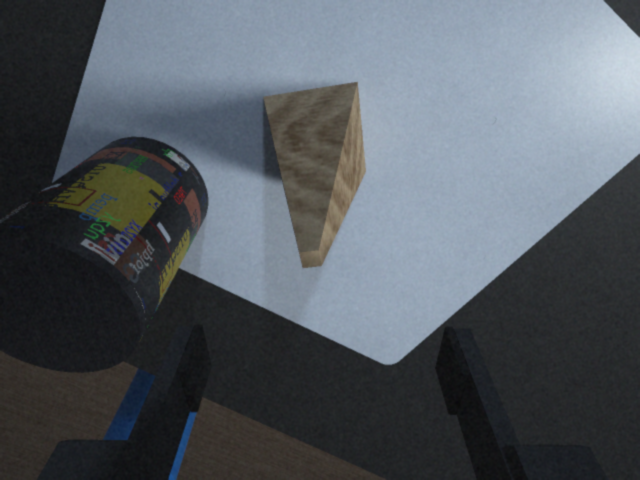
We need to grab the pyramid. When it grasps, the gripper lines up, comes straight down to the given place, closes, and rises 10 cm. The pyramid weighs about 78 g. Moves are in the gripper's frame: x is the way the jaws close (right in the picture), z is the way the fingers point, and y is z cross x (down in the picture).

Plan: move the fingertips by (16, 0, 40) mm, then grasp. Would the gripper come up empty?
Yes.

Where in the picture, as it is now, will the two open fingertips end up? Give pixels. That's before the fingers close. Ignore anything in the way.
(275, 265) and (454, 266)

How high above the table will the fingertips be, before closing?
106 mm

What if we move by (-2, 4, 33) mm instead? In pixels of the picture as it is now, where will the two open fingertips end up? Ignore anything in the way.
(225, 284) and (409, 285)

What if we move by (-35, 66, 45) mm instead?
(181, 366) and (321, 367)

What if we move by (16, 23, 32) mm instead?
(277, 322) and (449, 324)
